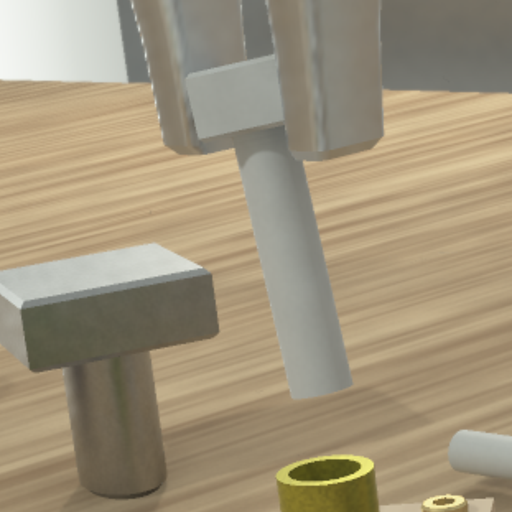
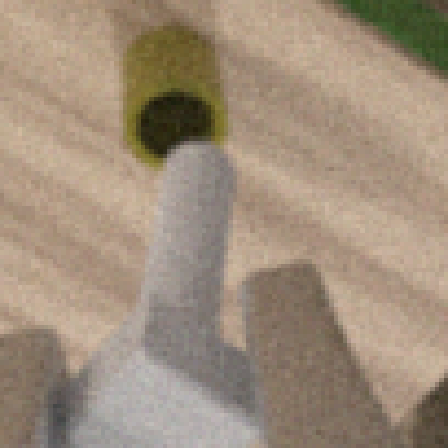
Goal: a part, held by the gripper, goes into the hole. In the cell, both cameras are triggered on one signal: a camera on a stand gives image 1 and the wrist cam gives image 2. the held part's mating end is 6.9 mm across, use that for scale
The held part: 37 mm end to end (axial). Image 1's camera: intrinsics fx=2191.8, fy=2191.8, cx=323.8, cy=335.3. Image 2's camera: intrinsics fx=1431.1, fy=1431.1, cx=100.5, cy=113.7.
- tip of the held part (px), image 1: [322, 390]
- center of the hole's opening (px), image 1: [324, 470]
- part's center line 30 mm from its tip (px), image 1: [261, 121]
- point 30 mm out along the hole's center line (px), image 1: [291, 205]
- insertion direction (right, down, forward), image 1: [0.12, 0.97, 0.23]
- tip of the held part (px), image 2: [200, 173]
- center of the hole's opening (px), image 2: [175, 126]
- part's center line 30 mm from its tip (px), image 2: [168, 378]
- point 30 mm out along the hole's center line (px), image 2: [192, 296]
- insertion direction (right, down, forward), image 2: [0.00, -0.46, 0.89]
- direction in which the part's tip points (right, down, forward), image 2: [0.14, -0.50, 0.86]
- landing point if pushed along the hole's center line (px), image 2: [194, 126]
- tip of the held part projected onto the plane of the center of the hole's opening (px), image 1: [332, 473]
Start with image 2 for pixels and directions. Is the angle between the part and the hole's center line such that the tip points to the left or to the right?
right
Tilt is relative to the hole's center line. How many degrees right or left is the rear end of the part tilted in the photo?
8° left.
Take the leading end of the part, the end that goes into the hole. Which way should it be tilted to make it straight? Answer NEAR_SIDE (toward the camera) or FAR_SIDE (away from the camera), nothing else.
FAR_SIDE
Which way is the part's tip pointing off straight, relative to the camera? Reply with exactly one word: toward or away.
toward
